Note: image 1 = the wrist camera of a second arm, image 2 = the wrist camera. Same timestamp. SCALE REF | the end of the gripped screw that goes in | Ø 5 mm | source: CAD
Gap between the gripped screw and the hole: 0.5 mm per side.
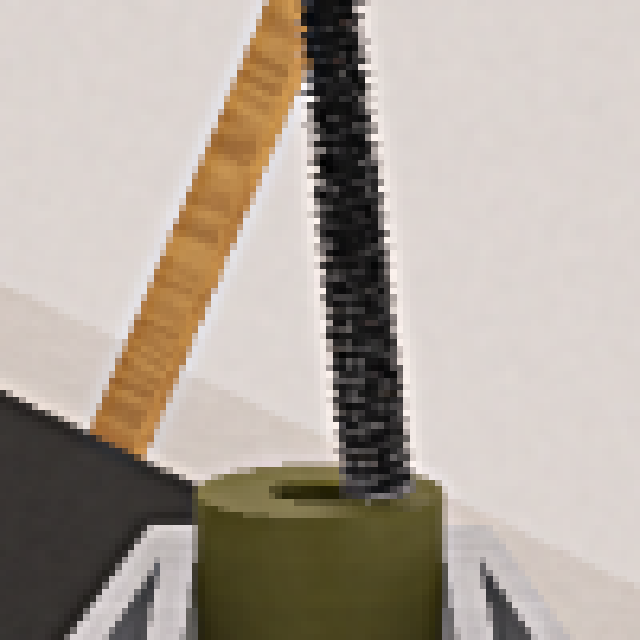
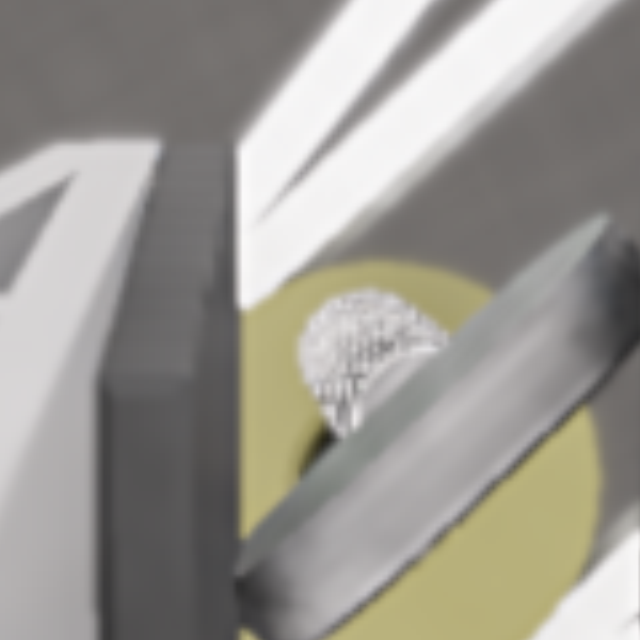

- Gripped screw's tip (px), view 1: x=378, y=494
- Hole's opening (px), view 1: x=319, y=490
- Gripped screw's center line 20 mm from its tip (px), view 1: x=347, y=188
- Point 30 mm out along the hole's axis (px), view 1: x=319, y=32
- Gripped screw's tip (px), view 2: x=365, y=355
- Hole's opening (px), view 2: x=379, y=481
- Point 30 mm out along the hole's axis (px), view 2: x=368, y=498
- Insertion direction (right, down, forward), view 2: [0.00, 0.10, 1.00]
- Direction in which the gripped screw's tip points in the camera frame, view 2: [-0.07, 0.02, 1.00]
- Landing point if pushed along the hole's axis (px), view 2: x=366, y=355
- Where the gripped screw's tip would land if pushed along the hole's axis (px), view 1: x=378, y=500
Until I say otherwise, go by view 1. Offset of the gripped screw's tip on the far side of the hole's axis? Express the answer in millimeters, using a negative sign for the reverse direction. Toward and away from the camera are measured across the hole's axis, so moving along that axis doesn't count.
-3
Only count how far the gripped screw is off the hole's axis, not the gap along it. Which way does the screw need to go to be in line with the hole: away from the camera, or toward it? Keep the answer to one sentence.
It needs to go away from the camera.
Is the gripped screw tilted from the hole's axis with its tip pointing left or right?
Right
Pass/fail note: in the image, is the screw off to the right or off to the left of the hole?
Off to the right
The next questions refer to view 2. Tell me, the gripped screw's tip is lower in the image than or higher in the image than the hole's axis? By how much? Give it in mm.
5 mm higher
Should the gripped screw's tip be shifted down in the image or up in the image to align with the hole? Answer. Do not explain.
Down
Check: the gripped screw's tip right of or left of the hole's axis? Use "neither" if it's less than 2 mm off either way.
neither
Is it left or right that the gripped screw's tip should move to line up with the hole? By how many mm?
1 mm right
